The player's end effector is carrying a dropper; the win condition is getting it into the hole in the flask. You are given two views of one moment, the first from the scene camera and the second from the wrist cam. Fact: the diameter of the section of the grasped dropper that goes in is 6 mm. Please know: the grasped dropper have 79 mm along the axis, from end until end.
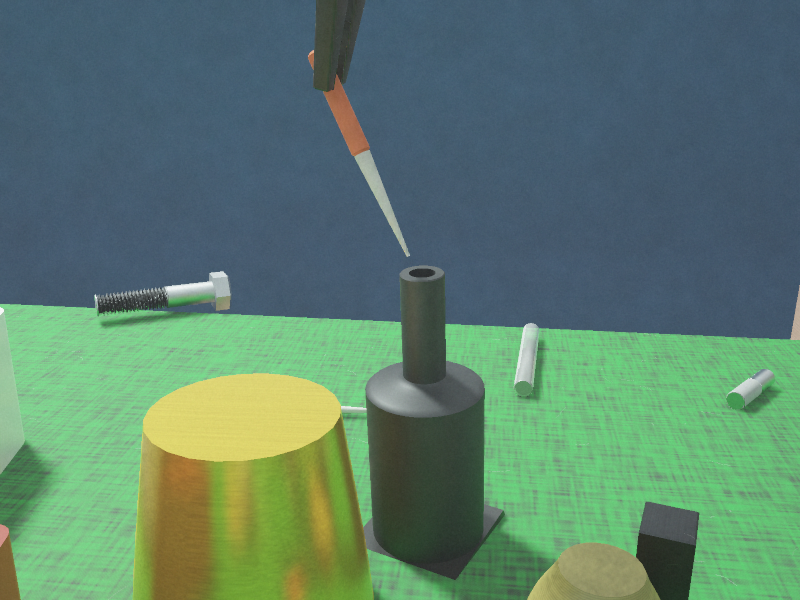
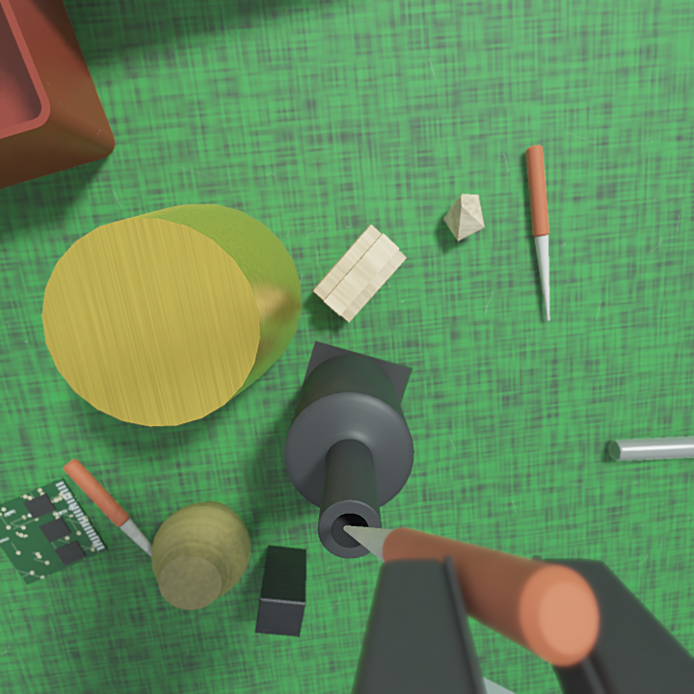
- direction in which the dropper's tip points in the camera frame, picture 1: [0.41, 0.91, 0.04]
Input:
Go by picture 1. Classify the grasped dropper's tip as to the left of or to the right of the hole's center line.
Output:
left
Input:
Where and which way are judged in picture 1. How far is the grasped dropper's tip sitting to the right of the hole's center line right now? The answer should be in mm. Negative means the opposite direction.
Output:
-4.7
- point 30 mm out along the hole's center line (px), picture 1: (420, 190)
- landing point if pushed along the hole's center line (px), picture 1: (409, 273)
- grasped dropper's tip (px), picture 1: (408, 256)
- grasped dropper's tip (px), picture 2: (346, 528)
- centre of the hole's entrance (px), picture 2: (350, 530)
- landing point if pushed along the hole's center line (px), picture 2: (346, 513)
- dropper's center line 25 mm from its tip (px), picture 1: (379, 191)
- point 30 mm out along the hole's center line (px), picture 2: (351, 622)
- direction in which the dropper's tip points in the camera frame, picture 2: [-0.22, 0.28, 0.94]
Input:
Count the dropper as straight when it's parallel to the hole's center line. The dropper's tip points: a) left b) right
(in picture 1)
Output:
b
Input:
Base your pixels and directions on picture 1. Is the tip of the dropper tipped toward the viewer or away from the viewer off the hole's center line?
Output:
toward
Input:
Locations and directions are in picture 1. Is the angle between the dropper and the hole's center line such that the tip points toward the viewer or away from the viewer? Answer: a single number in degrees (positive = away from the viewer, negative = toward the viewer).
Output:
-19
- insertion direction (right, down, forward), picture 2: [0.00, -0.18, 0.98]
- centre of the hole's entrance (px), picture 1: (422, 272)
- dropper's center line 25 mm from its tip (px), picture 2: (375, 540)
